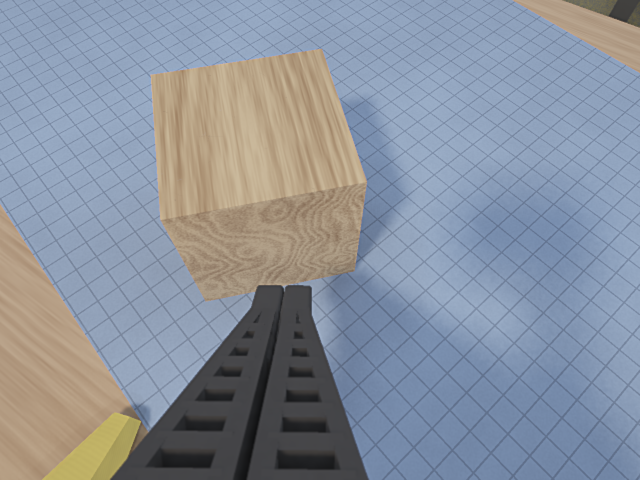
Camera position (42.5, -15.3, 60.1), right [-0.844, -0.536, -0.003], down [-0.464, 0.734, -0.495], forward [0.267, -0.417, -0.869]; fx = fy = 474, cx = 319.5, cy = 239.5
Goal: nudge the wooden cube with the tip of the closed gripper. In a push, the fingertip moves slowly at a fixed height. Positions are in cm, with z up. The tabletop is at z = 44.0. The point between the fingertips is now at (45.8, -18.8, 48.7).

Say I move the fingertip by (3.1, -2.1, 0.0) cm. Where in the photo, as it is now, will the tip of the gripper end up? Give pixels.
(238, 193)

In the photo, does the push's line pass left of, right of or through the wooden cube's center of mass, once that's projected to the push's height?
Left of it

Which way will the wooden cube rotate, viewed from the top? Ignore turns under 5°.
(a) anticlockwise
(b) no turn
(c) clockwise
c

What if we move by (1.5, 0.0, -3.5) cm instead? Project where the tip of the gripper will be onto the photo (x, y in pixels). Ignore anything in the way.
(255, 320)

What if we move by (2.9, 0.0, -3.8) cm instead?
(222, 302)
